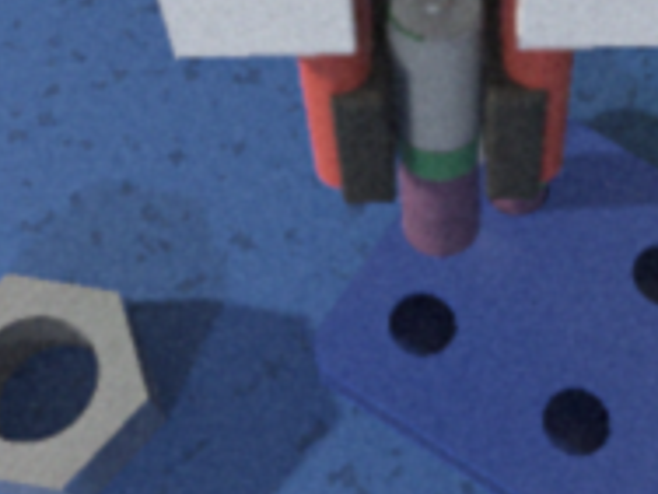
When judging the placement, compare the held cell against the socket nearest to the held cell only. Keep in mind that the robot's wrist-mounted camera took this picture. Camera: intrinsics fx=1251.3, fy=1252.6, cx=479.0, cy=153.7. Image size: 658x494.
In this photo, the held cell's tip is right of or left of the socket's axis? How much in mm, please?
right, 2.0 mm

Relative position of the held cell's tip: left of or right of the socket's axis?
right

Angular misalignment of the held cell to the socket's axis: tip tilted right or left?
right

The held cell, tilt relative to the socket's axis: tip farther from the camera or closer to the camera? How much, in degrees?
closer, 11°

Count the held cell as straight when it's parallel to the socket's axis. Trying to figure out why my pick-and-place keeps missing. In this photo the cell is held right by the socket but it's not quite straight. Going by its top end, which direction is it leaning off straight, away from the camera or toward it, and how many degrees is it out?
Away from the camera, 11°
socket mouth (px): (423, 323)
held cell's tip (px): (442, 225)
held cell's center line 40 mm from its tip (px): (436, 28)
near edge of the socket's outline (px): (421, 356)
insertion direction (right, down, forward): [-0.05, 0.42, 0.91]
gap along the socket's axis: 44.2 mm
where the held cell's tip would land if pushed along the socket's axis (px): (435, 322)
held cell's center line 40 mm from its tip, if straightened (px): (451, 86)
